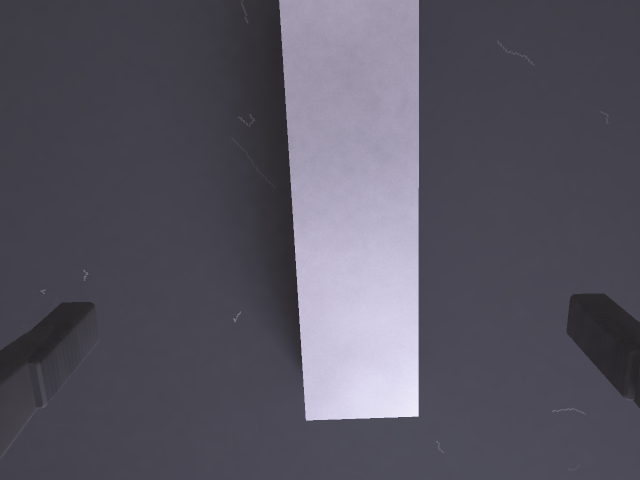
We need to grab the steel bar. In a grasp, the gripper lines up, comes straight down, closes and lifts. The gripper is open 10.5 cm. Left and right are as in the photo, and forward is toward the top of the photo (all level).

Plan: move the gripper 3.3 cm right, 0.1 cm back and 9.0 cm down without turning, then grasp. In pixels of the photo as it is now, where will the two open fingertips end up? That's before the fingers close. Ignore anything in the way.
(278, 221) and (561, 216)

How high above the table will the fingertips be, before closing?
1.7 cm

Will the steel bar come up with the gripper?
Yes
